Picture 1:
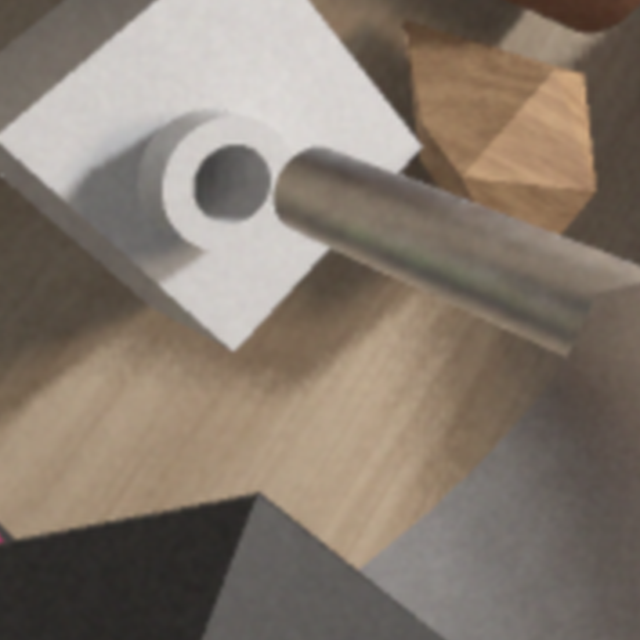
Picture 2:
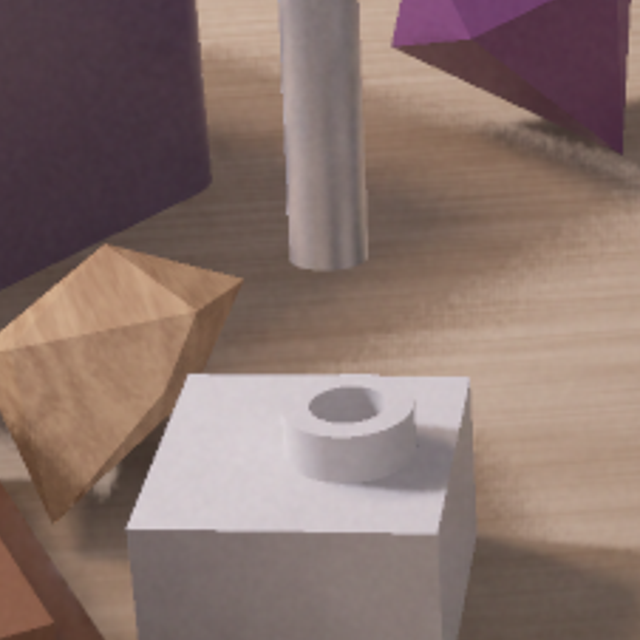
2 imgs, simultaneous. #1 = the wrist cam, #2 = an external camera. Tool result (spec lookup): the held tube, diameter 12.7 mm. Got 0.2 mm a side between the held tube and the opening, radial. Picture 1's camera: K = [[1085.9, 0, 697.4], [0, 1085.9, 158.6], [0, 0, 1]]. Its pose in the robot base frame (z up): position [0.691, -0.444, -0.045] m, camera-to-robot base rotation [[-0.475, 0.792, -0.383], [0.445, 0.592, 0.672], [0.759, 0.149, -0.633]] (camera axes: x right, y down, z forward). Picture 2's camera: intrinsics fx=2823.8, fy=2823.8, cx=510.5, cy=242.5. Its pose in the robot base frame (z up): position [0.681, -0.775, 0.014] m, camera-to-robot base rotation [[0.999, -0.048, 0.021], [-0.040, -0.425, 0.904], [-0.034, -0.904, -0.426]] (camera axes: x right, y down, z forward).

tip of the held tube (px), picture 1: (313, 189)
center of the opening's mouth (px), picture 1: (233, 184)
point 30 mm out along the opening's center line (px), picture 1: (334, 218)
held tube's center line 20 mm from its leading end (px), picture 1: (406, 228)
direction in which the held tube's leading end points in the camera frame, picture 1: [-0.80, -0.24, 0.55]
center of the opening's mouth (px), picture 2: (347, 404)
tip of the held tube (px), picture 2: (329, 258)
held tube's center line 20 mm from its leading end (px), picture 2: (324, 138)
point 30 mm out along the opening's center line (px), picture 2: (337, 243)
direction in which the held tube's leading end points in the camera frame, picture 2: [0.02, 0.95, 0.30]
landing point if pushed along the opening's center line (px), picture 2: (340, 421)
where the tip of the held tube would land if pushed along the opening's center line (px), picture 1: (211, 158)
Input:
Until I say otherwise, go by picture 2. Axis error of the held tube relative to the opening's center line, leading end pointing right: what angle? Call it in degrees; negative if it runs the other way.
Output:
-1.4
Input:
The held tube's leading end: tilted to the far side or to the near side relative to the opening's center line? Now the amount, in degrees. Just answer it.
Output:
near side, 7.6°
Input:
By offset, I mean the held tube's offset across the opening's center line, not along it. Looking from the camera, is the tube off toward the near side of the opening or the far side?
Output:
Near side
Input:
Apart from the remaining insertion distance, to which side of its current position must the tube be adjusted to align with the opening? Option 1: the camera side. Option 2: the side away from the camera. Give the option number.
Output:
2
